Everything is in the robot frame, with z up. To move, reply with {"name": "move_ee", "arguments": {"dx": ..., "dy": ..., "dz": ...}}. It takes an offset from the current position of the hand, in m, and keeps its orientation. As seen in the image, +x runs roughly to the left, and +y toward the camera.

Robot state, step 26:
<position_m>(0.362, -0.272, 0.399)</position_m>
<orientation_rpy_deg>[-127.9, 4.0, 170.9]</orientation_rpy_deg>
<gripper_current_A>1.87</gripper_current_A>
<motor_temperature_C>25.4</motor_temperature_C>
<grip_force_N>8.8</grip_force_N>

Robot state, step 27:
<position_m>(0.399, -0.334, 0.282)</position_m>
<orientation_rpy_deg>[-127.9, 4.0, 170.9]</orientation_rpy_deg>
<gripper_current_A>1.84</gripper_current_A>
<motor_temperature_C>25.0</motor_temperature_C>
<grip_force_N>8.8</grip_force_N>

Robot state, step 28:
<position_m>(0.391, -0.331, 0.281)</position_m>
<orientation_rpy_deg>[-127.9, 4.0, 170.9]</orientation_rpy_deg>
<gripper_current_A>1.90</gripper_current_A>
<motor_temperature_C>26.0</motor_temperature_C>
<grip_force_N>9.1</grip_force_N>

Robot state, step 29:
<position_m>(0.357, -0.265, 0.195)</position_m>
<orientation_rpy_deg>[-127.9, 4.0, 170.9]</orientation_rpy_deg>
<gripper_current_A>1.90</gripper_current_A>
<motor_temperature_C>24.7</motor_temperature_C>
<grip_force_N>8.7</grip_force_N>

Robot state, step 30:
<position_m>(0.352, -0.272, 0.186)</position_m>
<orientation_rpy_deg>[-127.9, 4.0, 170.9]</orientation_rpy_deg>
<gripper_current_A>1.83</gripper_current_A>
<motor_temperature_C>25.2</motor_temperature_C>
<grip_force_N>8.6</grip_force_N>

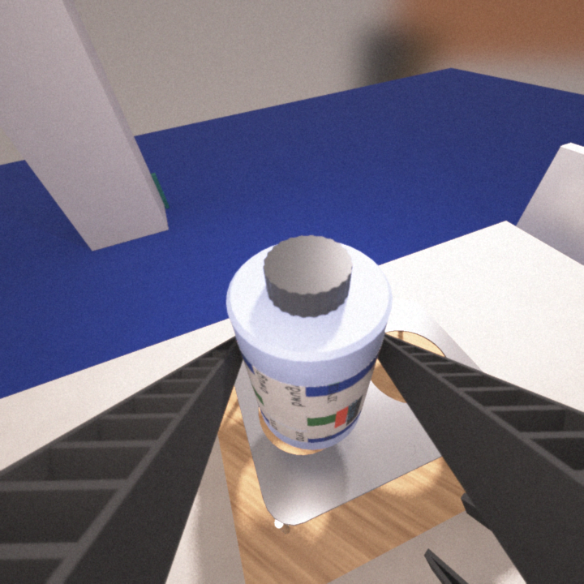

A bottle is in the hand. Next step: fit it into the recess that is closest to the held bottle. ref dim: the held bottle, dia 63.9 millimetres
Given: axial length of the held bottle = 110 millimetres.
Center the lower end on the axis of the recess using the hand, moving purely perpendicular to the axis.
{"name": "move_ee", "arguments": {"dx": 0.005, "dy": -0.008, "dz": 0.000}}
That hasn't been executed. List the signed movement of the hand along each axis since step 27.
(-0.047, 0.062, -0.096)
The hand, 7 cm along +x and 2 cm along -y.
{"name": "move_ee", "arguments": {"dx": 0.070, "dy": -0.020, "dz": 0.000}}
